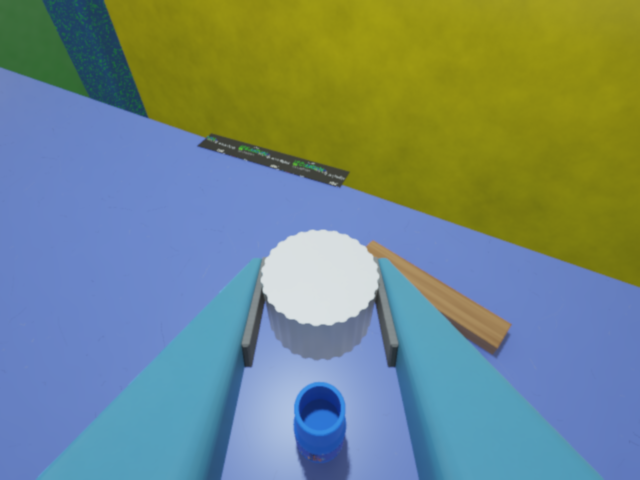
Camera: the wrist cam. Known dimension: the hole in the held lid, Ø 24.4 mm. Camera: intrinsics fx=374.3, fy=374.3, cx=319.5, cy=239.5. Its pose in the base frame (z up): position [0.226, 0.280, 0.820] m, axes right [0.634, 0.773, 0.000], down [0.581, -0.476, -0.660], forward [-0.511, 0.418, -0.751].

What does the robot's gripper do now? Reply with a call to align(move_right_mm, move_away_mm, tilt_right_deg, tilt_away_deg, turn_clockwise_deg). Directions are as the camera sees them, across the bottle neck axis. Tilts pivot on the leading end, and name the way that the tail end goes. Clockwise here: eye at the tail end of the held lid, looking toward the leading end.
align(-0.1, 0.2, 0, 0, 0)
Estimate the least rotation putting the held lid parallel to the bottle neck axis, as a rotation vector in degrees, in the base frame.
[0, 0, 0]
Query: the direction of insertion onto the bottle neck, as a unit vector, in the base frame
[0.00, 0.00, -1.00]
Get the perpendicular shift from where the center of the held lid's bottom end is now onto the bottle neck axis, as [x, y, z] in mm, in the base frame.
[-0.2, 0.0, 0.0]
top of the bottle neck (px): [319, 407]
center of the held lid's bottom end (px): [319, 311]
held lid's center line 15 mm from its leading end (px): [319, 280]
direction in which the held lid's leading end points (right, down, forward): [0.00, 0.66, 0.75]
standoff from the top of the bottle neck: 8.3 cm
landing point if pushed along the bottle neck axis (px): [320, 407]
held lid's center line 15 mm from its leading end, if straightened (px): [319, 280]
